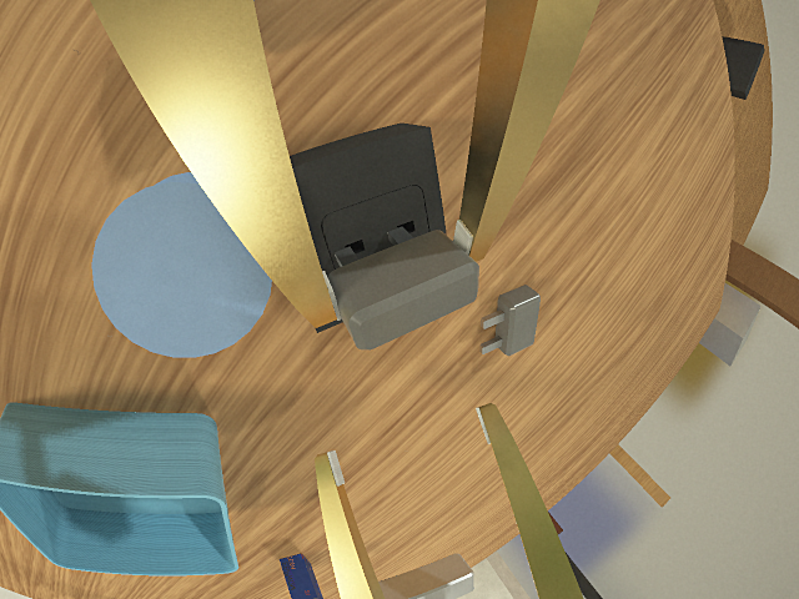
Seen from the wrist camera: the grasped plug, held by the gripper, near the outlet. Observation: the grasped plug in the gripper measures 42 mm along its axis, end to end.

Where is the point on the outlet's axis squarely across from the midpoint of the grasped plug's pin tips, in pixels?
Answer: [381, 238]
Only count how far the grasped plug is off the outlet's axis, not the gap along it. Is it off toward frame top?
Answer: No
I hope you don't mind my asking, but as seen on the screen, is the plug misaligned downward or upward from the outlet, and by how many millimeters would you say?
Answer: Downward, 0.8 mm
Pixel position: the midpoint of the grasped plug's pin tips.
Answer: [369, 242]
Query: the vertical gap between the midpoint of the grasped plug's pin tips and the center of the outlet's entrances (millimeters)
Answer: 0.5
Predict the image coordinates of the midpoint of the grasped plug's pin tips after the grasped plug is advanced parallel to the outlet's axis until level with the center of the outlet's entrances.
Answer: [368, 242]
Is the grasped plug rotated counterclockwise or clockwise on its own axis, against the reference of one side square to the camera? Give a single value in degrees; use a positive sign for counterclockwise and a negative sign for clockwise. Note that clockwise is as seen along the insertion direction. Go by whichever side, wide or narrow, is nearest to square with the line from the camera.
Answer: -21
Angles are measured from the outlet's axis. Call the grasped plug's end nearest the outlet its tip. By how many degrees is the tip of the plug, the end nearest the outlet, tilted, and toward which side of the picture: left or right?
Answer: 2° to the left
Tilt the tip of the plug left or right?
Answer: Right
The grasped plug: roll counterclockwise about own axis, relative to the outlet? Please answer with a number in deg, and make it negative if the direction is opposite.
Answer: 0
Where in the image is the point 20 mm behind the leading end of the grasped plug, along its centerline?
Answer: [391, 270]
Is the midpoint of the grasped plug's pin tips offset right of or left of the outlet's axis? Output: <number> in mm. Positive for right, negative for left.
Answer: -5.1
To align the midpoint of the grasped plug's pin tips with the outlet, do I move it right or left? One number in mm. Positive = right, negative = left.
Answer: 5.1
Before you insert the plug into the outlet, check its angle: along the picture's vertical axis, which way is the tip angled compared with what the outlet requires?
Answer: Up
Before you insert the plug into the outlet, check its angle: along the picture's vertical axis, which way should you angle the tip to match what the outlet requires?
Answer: Down
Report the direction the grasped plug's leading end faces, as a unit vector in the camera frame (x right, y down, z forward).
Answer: [-0.44, -0.60, 0.67]
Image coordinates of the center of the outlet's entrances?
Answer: [381, 237]
